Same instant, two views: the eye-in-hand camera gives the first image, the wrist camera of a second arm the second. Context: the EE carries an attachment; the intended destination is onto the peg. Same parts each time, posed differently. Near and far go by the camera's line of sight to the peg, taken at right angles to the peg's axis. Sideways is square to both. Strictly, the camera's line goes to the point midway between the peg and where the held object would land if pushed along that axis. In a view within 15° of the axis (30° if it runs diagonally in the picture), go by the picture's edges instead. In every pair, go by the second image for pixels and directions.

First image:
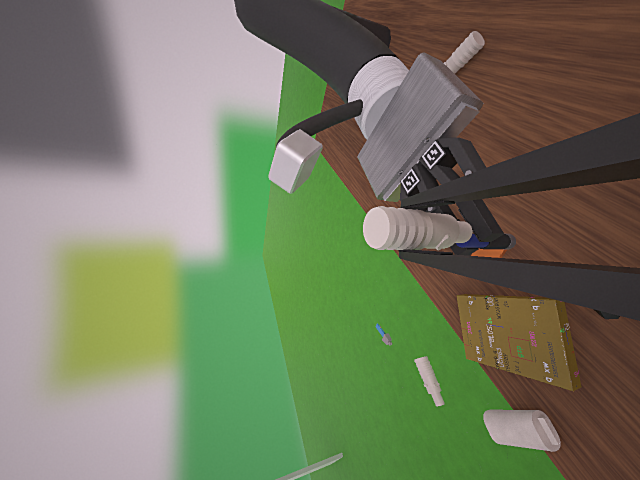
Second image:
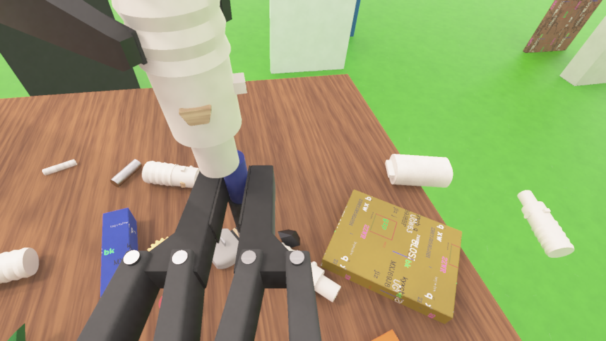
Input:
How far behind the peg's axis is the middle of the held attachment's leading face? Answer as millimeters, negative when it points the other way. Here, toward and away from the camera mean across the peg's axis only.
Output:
-2.6
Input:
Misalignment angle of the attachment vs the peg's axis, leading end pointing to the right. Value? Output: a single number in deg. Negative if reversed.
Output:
0.0
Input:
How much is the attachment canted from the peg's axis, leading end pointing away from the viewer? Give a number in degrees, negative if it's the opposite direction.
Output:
0.0
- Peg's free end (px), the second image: (231, 158)
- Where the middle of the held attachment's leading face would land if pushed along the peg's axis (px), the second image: (220, 166)

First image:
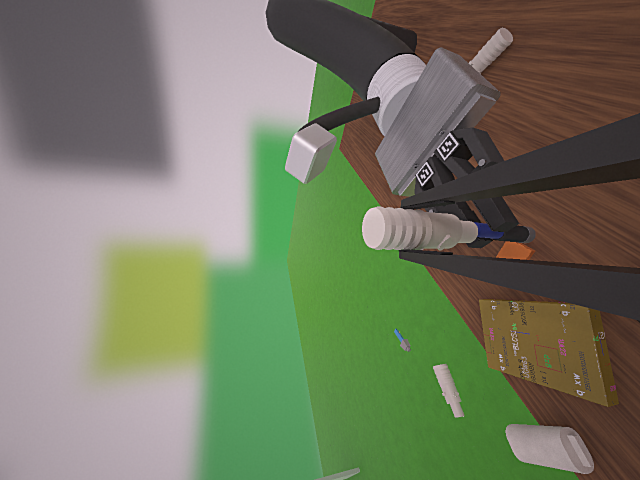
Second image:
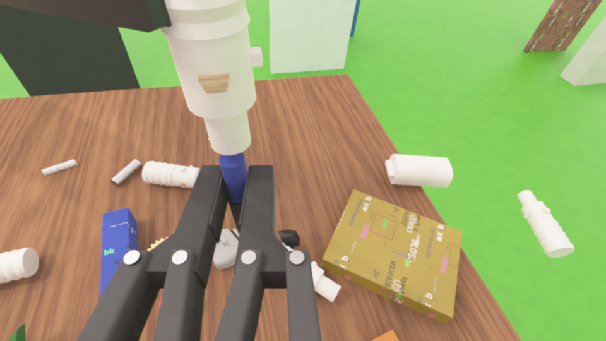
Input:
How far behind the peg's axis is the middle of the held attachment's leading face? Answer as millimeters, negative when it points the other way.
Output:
2.1
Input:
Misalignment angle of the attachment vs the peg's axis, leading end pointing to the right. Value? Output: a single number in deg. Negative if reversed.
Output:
-1.4
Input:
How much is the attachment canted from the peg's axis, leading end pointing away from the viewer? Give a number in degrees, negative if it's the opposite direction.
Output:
-2.0
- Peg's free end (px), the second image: (231, 158)
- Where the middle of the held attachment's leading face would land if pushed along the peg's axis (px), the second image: (234, 154)

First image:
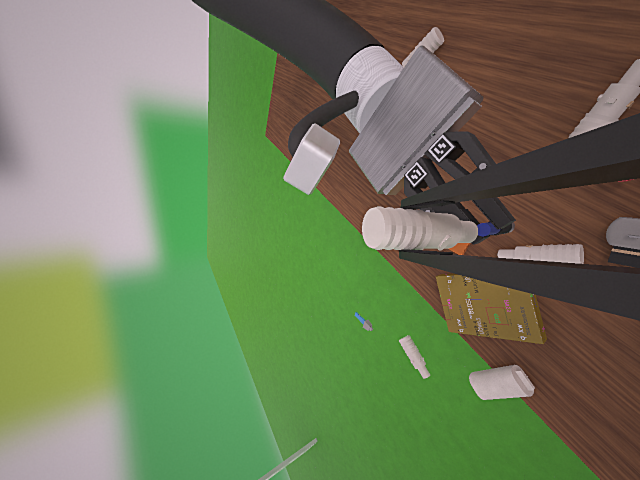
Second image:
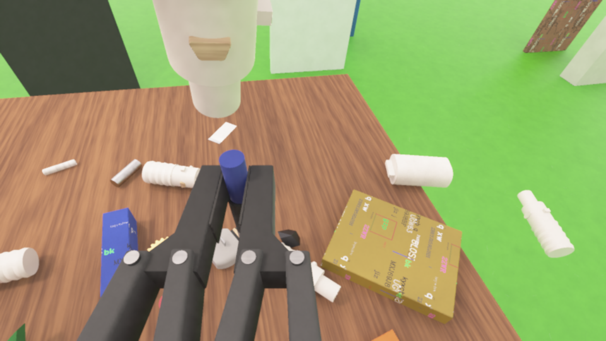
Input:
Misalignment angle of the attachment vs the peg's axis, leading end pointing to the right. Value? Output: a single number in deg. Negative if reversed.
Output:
-5.5
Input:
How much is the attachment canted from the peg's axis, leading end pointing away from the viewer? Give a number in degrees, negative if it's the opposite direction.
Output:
17.8
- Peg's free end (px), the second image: (231, 158)
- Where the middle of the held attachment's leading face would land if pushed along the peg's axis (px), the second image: (232, 158)
